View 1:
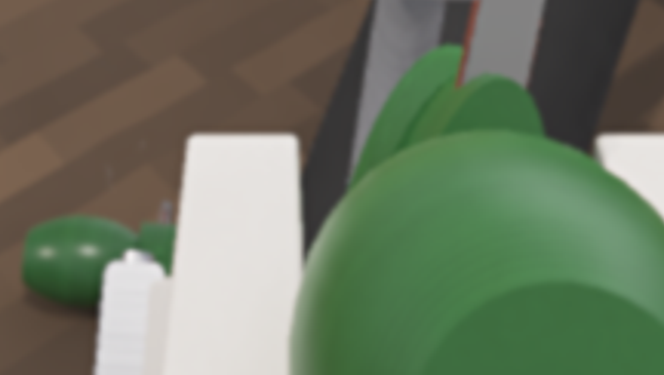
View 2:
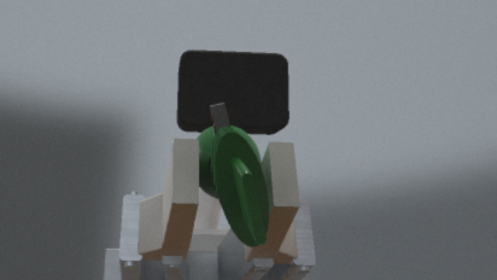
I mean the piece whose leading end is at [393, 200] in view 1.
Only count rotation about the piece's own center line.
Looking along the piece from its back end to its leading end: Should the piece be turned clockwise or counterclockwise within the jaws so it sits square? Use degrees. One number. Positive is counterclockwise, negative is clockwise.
15
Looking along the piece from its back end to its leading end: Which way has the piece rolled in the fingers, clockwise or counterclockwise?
clockwise
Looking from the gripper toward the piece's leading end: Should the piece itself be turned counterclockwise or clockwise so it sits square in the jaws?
counterclockwise
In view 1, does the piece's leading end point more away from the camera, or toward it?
away
